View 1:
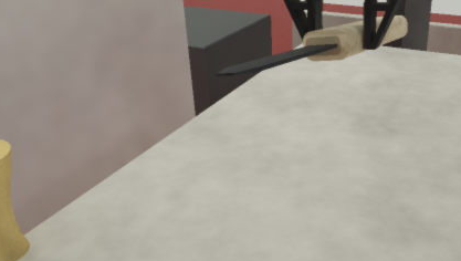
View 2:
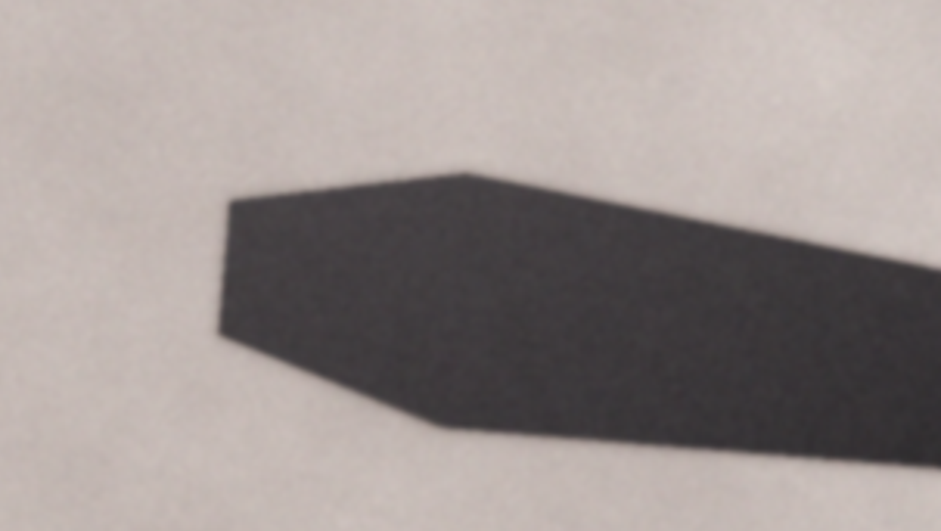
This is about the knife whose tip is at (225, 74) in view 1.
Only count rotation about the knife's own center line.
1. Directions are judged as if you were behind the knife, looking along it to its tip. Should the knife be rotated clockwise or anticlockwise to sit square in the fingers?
anticlockwise

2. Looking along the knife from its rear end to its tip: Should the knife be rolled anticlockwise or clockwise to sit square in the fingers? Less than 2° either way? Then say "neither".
anticlockwise

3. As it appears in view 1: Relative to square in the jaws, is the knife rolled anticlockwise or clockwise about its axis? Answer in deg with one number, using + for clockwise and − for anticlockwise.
-6

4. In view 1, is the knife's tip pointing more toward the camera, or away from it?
toward

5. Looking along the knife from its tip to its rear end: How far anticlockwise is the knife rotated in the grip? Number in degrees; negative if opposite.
6
